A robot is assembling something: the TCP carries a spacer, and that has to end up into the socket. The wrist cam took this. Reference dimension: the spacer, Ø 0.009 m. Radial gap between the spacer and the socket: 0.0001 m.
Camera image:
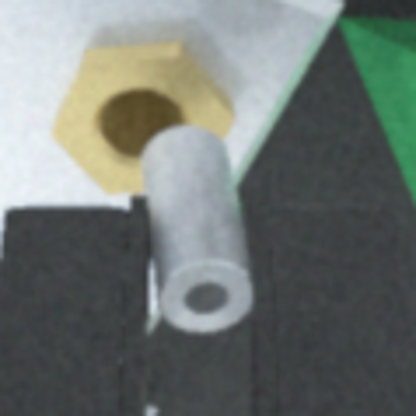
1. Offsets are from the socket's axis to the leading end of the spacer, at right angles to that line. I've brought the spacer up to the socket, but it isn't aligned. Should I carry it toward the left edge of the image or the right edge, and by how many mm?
The left edge, 4.7 mm

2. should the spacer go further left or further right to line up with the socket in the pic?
further left

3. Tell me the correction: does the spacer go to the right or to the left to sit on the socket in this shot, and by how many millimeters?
To the left, 4.7 millimeters

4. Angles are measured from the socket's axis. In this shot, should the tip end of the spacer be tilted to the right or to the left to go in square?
It should be tilted to the right.

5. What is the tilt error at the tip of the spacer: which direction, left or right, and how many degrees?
Left, 6°

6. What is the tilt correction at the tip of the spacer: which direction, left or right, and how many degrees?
Right, 6°

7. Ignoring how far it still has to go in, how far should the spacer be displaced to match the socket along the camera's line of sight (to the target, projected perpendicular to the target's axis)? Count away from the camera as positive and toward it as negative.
+2.2 mm

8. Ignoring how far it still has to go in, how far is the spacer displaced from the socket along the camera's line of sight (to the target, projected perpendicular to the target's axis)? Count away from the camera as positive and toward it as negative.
-2.2 mm

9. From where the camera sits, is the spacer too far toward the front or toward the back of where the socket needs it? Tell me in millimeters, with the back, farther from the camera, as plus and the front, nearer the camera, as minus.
-2.2 mm
